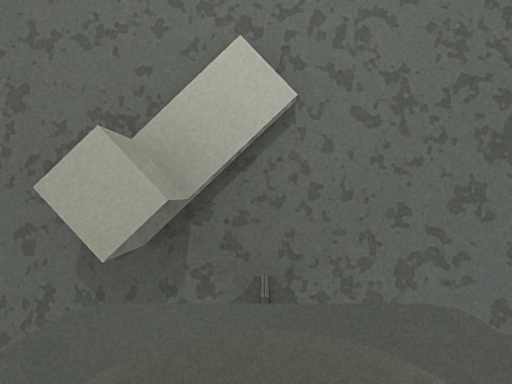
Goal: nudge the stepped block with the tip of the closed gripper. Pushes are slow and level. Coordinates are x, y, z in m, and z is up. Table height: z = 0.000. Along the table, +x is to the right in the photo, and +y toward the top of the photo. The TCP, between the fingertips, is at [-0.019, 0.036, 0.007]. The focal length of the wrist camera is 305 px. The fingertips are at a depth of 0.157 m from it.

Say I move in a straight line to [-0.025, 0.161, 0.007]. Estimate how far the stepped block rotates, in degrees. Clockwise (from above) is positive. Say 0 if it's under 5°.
-26
